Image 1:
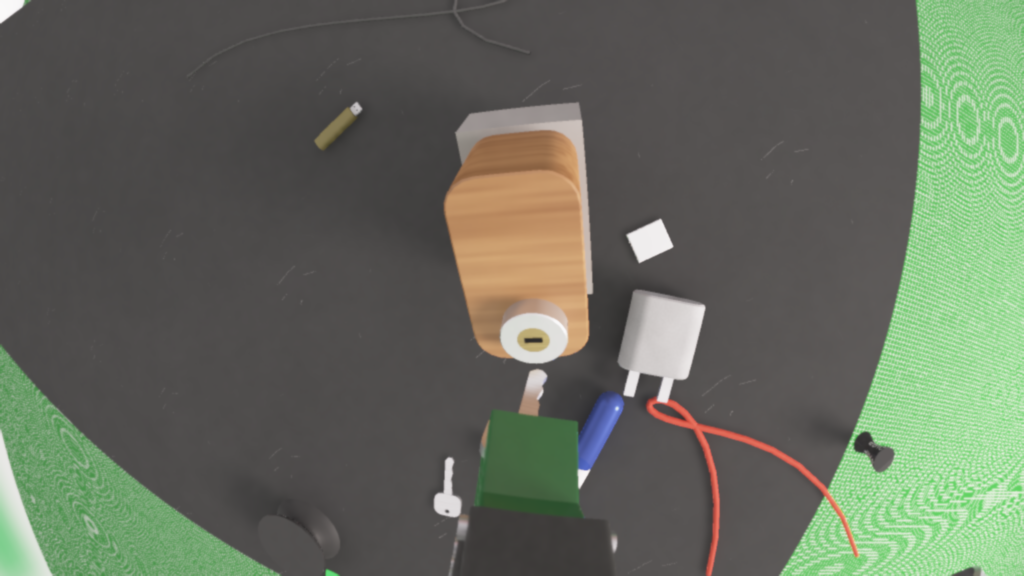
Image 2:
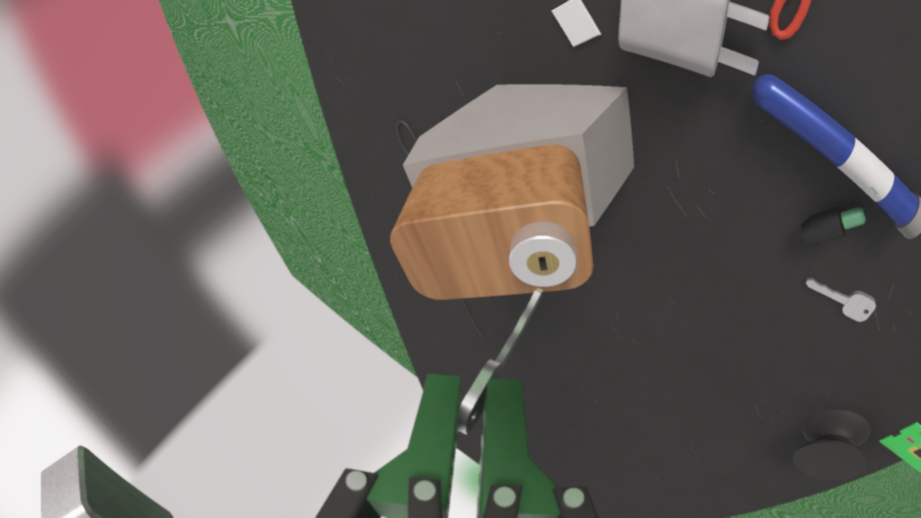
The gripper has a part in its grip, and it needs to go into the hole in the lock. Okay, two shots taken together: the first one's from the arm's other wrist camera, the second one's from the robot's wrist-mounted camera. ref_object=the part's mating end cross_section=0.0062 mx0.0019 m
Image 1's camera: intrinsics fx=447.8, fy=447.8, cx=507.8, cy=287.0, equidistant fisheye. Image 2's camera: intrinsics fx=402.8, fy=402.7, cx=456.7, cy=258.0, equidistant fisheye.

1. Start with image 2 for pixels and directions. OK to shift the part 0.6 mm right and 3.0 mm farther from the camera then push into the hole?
Not yet. Swing the part's back end 21 degrees right and 5 degrees closer to the camera, pivoting on its leading end. Twist it 17 degrees counterclockwise, as seen from its back end. Then make that move, and slide it straight in.
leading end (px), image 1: x=539, y=372
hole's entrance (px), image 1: x=533, y=340
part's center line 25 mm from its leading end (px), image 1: x=530, y=409
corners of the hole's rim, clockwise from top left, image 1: x=523, y=337, x=542, y=337, x=543, y=342, x=524, y=343
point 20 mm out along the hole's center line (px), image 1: x=529, y=381
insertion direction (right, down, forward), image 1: [0.11, -0.59, 0.80]
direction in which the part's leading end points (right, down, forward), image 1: [0.16, -0.26, 0.95]
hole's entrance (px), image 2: x=542, y=263
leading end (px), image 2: x=540, y=290
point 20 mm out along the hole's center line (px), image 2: x=541, y=305
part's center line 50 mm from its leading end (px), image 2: x=465, y=420
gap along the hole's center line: 16.3 mm
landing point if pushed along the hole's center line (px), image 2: x=541, y=257
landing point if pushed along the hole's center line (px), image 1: x=541, y=339
